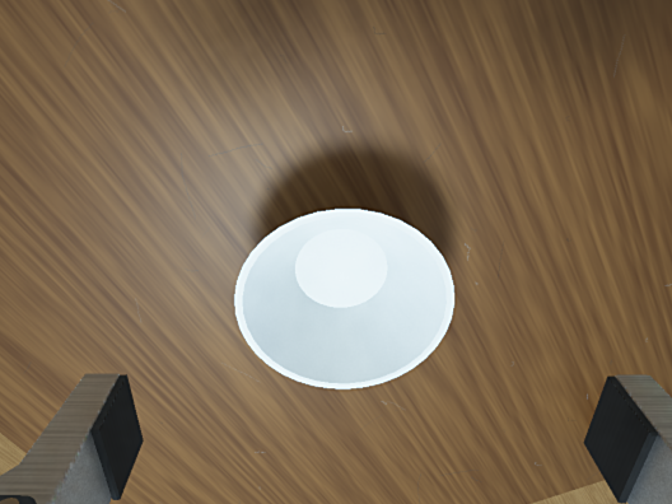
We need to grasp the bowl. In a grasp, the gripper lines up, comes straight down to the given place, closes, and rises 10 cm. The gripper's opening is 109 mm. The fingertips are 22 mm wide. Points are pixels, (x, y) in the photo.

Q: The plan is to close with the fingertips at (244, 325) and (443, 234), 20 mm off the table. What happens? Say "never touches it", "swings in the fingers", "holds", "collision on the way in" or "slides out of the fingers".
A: holds
